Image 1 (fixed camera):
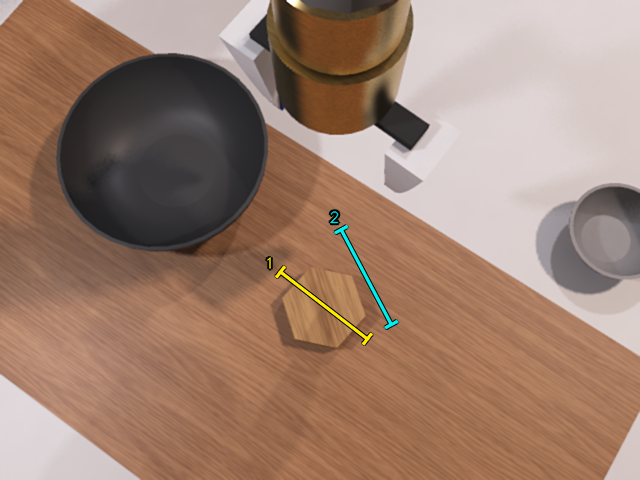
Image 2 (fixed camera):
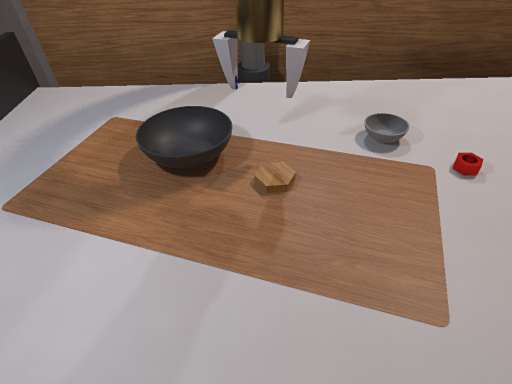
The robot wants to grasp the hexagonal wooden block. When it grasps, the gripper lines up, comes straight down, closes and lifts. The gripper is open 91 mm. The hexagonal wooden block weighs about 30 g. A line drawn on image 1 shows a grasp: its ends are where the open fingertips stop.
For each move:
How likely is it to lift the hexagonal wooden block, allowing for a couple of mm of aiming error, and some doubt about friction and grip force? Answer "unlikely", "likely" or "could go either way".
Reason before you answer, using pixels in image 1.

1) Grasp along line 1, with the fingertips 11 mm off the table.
Open fingertips: (280, 271) and (367, 338)
Way in: clear.
The fingers overlap it by 5 mm from their tips.
Width at the pads: 60 mm
Once gripped, the pads press on it head-on.
Weight: about 30 g
Center of mass: (323, 308), 2 mm horizontally from the middle of where it's gripped
The pads can hold that.
Answer: likely
